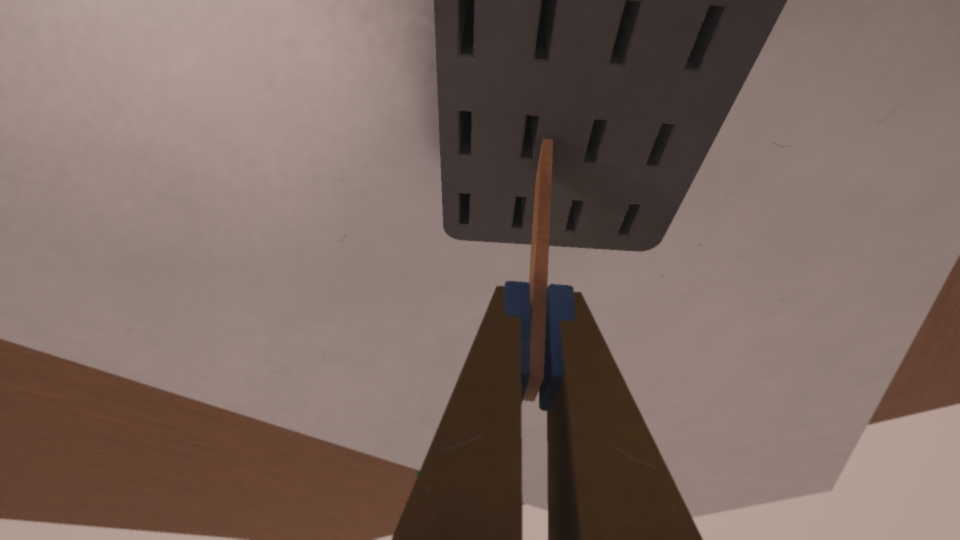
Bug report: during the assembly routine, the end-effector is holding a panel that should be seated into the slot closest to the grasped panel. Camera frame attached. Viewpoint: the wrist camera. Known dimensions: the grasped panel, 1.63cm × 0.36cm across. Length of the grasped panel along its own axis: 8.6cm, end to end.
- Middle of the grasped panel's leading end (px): [544, 157]
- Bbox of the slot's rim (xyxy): [521, 116, 539, 159]
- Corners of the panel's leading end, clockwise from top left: [542, 138], [553, 139], [545, 174], [536, 173]
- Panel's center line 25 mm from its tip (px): [541, 208]
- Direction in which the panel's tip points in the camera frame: [0.12, -0.82, 0.57]
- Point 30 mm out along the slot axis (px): [532, 193]
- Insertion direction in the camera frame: [0.05, -0.76, 0.64]
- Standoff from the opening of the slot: 2.7 mm
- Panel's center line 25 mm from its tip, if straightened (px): [547, 203]
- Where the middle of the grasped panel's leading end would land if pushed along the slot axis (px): [544, 152]
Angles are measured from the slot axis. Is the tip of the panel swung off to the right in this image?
Yes.
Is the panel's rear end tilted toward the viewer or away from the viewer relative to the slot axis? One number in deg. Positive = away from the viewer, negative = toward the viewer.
4.6
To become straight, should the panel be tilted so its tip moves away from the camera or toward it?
It should be tilted so its tip moves away from the camera.
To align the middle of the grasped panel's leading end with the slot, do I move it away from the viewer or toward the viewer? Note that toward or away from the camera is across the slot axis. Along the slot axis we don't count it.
Toward
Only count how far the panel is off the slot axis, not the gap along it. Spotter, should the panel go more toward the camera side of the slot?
Yes
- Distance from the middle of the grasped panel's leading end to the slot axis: 8.0 mm
